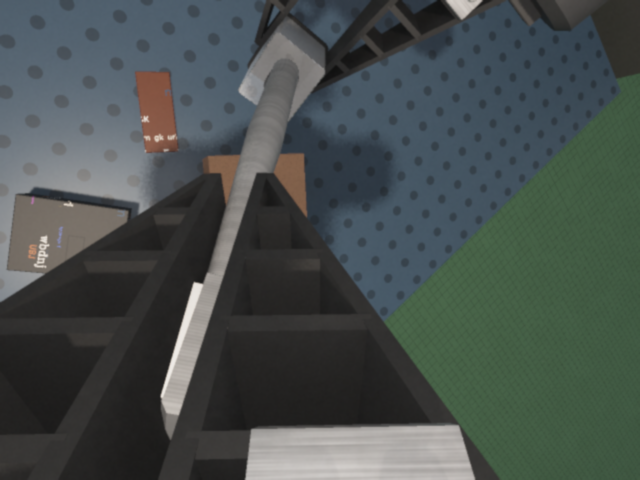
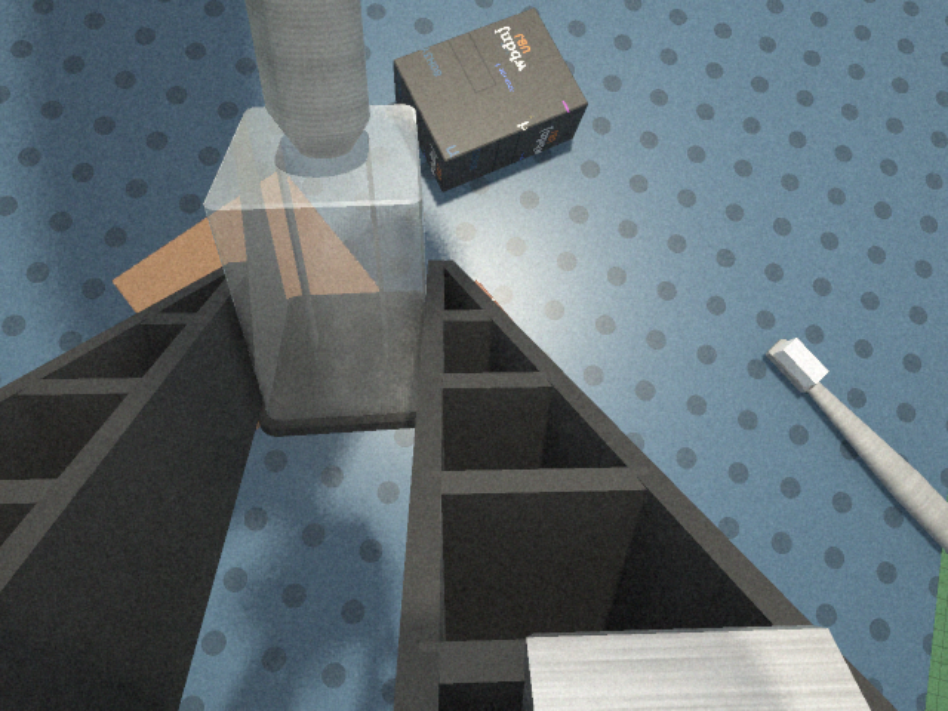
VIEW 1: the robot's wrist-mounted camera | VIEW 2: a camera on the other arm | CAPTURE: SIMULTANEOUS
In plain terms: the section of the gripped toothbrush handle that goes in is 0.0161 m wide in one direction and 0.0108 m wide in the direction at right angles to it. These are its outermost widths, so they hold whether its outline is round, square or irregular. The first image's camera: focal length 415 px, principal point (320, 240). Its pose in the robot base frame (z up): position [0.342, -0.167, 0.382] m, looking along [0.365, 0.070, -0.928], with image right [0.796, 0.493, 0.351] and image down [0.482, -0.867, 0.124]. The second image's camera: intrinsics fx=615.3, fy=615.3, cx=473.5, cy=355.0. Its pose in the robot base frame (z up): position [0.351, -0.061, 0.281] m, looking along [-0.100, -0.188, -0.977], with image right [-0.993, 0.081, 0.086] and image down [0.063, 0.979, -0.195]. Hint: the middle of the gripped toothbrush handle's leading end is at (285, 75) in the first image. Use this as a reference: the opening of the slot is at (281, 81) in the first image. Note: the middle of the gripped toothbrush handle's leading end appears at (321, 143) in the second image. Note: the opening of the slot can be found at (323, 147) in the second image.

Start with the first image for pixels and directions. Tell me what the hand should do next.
Roll the gripped toothbrush handle 23 deg clockwise, as seen from its back end. Move the gripped toothbrush handle 0.0010 m left and 0.0037 m farther from the camera. Then slide it straight in.
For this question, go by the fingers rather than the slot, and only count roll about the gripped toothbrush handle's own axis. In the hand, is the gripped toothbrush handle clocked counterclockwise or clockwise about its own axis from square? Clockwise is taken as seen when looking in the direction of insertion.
clockwise
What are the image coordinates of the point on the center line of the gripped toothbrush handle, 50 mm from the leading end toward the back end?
(268, 126)
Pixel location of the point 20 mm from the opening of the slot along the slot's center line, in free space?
(276, 98)
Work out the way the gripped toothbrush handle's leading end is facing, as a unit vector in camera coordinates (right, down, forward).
[0.04, -0.63, 0.77]
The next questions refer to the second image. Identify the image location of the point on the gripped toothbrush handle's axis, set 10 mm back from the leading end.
(309, 58)
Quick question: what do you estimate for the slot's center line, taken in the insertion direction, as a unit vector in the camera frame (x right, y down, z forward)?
[-0.02, 0.74, 0.67]
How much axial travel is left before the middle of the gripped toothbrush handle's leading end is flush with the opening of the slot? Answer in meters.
0.0022 m
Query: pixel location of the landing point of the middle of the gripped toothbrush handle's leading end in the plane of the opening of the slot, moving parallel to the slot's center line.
(323, 160)
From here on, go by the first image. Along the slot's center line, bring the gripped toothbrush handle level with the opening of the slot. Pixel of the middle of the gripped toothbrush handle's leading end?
(285, 74)
